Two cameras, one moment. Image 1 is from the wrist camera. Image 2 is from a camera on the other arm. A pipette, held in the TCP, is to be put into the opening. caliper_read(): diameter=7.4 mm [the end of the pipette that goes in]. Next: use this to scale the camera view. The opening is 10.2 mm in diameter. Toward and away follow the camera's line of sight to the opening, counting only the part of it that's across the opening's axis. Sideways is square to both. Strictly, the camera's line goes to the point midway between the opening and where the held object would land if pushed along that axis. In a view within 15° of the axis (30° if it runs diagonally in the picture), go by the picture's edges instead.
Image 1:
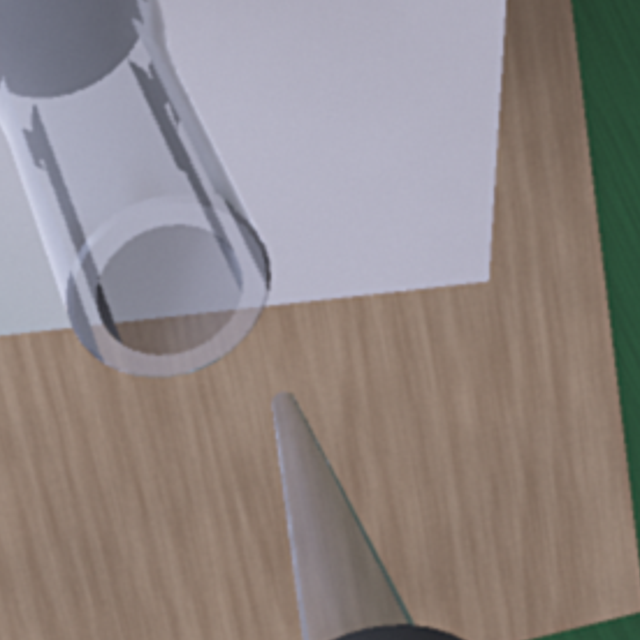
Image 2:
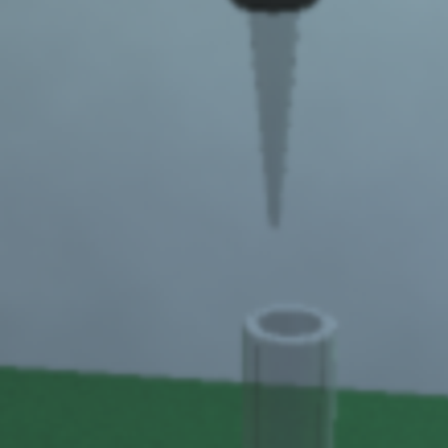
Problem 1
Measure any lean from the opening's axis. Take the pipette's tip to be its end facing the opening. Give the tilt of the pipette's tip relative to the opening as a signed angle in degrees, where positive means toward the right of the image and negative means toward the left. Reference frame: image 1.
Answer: +4°

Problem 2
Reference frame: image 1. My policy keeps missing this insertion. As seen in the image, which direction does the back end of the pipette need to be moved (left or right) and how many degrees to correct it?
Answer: Right, 4 degrees

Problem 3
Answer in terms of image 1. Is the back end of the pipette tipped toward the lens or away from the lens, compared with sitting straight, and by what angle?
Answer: Away from the lens, 2°

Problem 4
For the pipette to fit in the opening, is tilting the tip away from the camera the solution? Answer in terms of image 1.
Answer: Yes

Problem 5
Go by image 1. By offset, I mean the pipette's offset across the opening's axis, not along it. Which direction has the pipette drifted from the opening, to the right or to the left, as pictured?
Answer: It has drifted to the right.

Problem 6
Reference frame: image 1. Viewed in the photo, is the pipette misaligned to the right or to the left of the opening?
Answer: Right

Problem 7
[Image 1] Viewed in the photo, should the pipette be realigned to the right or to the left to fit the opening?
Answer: Left
